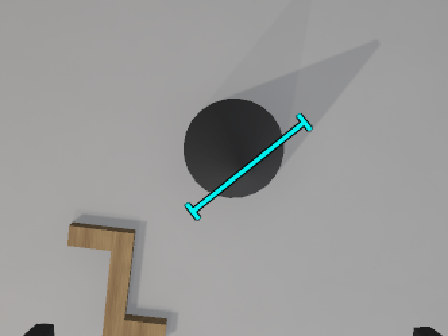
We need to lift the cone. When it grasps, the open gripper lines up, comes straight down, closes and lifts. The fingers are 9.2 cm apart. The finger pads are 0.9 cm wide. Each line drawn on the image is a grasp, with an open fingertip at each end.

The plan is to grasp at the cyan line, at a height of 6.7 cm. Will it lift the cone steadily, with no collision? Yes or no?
Yes
